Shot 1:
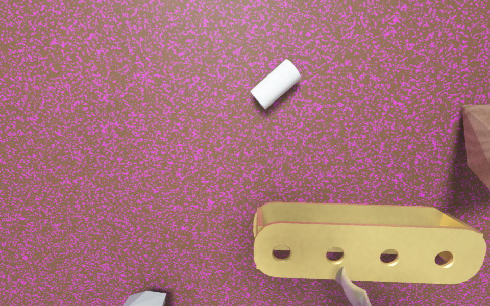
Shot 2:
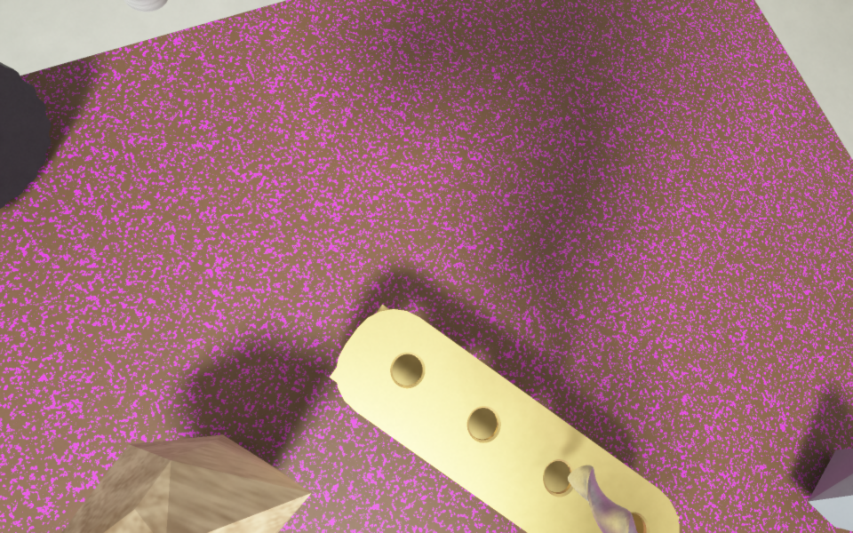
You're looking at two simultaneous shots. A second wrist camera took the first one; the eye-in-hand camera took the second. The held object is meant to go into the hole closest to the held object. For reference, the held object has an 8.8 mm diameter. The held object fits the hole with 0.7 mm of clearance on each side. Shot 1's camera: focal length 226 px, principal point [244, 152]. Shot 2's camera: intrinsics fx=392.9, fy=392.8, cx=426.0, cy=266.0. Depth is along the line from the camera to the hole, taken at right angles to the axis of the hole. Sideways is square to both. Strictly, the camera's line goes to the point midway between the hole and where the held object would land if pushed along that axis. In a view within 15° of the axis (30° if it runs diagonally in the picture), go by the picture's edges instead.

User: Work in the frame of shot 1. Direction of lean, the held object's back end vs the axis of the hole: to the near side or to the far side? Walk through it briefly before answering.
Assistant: If it were straight, the held object would be seen about 44° from end-on
It's seen about 34° from end-on
Its back end leans 44 - 34 = 10° to the near side, so its leading end points to the far side
Final answer: near side

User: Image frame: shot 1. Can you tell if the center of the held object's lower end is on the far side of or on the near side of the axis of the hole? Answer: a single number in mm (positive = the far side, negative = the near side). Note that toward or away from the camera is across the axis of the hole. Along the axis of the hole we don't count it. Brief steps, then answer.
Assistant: Shot 1: leading end at [340, 274], hole at [335, 255]
Shot 2: leading end at [580, 473], hole at [559, 478]
Let g be the gap along the axis, d the offset away from shot 1's camera, and s the offset to the right in shot 1
s ≈ -2.4 mm
In shot 1 it looks 8.8 mm out along the axis: 0.66 g + 0.75 d + 0.01 s = 8.8
In shot 2 it looks 4.4 mm out along the axis: 0.52 g - 0.44 d - 0.73 s = 4.4
Solving: g = 8.6 mm, d = 4.2 mm
Final answer: 4.2

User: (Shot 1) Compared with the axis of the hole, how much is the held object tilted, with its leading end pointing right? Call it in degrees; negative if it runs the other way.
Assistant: -8
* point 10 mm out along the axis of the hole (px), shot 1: [342, 268]
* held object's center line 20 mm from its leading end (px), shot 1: [358, 297]
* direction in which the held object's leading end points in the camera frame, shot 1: [0.00, 0.00, 1.00]
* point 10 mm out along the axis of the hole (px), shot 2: [575, 489]
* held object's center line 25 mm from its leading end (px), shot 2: [620, 526]
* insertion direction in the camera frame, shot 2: [-0.15, 0.17, 0.97]
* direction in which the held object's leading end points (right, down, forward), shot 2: [0.00, 0.00, 1.00]
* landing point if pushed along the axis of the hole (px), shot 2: [566, 464]
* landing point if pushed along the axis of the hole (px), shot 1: [334, 263]

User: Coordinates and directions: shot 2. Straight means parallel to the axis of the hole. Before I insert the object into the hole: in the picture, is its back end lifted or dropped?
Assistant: Dropped
